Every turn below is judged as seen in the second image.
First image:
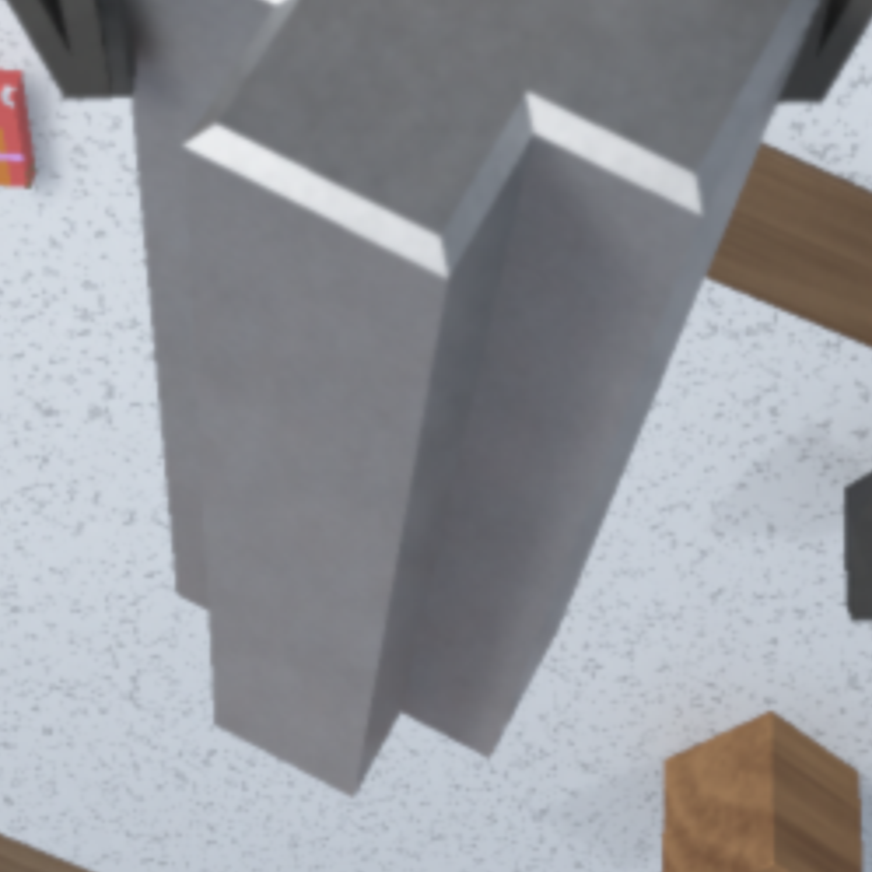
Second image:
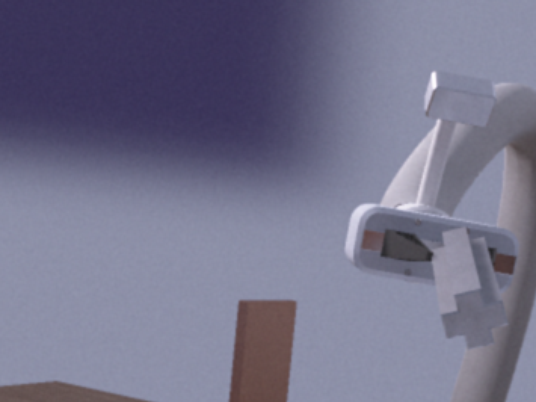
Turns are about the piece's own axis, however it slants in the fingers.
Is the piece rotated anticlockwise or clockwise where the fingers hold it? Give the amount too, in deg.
27.3° anticlockwise
